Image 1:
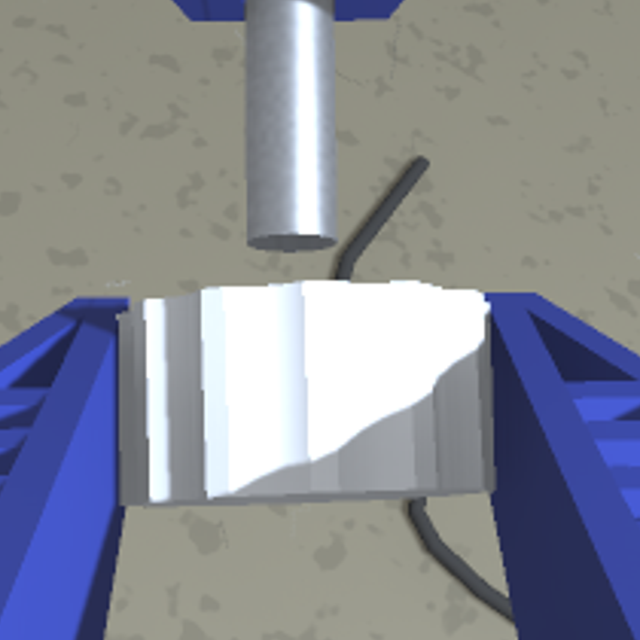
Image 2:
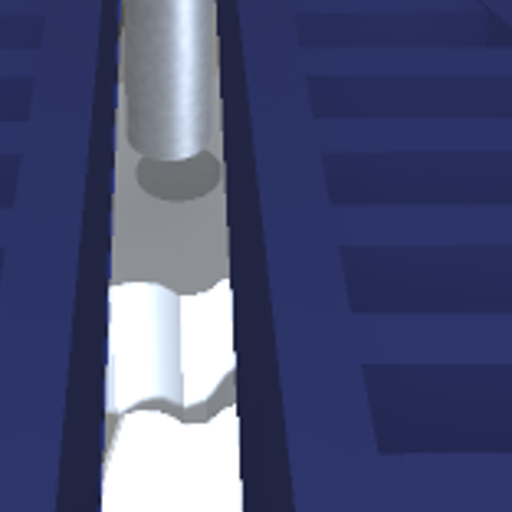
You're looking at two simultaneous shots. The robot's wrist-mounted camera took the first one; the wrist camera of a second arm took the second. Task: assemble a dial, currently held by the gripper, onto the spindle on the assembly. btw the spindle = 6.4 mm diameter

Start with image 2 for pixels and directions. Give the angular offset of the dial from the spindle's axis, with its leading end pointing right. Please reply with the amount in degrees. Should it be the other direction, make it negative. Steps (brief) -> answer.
Leading end at [178, 171]
10 mm back along its center line: [181, 267]
If it were straight, that would be at [178, 269]
The difference has a component of 3.2 px right
At about 12.47 px/mm, that's 3.2 / 12.47 = 0.3 mm
Its back end leans asin(0.3 / 10) = 2° that way, so its leading end points left
Answer: -2

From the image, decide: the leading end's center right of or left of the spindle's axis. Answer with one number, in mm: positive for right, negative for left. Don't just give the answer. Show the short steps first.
Leading end at [178, 171], spindle at [168, 133]
Gap along the axis ≈ 4.7 mm
Pushed straight on, it lands at [178, 124]
Its miss has a component of 10.0 px right
Scale that way ≈ 13.2 px/mm
Offset = 10.0 / 13.2 = 0.8 mm
Answer: 0.8
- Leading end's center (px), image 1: [303, 310]
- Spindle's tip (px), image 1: [292, 243]
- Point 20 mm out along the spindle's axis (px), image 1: [295, 529]
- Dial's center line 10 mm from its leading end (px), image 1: [309, 452]
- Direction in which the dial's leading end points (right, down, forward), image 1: [-0.04, -0.99, 0.13]
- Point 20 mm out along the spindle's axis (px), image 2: [169, 328]
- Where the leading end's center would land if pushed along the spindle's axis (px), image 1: [302, 246]

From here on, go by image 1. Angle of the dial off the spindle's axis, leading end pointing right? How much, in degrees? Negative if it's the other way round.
-1

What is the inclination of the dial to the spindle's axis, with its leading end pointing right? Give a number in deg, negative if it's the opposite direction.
-1
